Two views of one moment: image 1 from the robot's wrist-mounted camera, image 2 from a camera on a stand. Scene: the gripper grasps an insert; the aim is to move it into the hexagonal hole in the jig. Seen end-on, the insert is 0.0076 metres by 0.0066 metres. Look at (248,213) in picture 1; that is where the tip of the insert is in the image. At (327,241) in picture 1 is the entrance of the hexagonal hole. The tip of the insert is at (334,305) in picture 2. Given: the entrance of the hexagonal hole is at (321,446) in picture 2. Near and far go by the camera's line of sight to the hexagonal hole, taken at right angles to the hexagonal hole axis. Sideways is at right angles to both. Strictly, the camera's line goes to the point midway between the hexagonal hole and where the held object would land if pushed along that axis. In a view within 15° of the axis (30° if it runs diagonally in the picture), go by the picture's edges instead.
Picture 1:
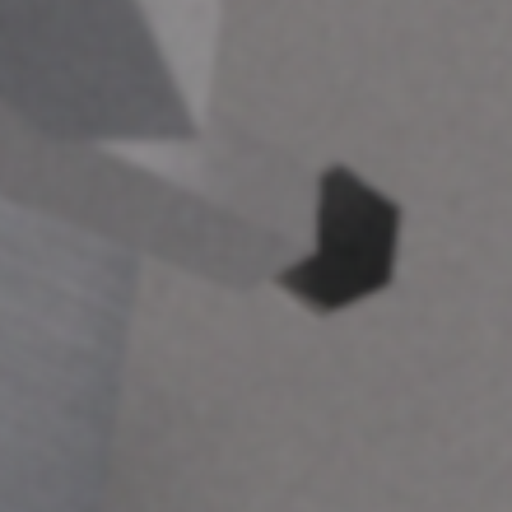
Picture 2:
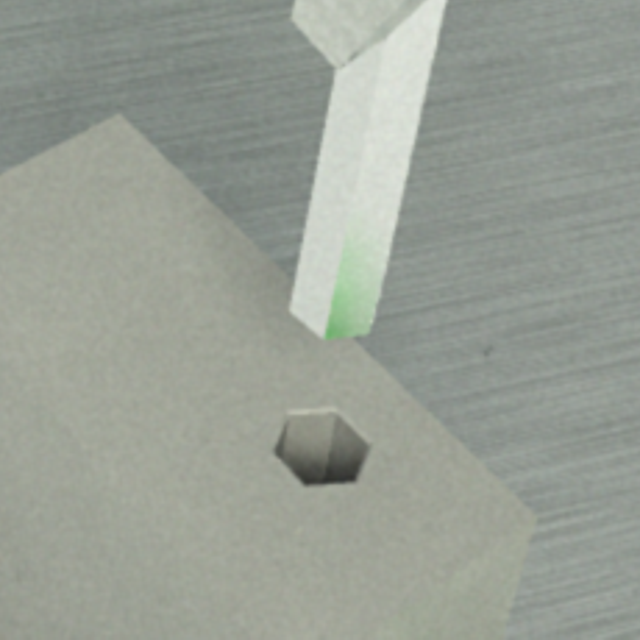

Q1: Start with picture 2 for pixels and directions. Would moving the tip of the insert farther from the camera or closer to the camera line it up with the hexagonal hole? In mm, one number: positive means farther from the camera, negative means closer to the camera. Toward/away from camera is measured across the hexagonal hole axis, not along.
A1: -0.4
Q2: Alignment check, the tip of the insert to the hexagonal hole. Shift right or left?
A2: right
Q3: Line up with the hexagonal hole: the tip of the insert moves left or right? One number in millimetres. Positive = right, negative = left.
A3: 1.0
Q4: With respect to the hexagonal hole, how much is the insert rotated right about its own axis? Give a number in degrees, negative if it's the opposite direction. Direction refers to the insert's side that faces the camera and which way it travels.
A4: 5.1
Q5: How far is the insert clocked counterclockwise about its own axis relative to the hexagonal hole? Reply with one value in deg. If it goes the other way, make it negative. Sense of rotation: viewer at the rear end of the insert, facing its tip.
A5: 5.1
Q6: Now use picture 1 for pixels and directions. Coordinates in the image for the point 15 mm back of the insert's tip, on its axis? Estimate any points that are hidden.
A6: (141,159)
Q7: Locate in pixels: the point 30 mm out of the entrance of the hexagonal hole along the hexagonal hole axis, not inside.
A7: (167,145)
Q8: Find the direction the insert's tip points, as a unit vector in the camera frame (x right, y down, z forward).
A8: [0.05, 0.22, 0.97]
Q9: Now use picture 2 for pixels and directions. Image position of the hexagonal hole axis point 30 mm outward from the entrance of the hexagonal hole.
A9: (365,207)
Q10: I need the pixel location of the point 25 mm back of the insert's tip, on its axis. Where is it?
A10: (381,80)
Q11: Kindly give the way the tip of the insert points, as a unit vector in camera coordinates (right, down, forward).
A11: [-0.08, 0.80, 0.60]
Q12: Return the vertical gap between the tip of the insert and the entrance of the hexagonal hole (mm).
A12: 17.5 mm
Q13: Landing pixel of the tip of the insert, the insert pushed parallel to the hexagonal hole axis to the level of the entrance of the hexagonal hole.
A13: (310,440)
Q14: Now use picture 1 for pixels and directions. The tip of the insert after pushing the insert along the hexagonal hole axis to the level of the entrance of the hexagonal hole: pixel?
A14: (332,260)
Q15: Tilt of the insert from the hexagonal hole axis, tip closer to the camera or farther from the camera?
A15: closer
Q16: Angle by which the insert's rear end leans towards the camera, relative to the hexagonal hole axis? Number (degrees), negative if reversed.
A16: -1.9
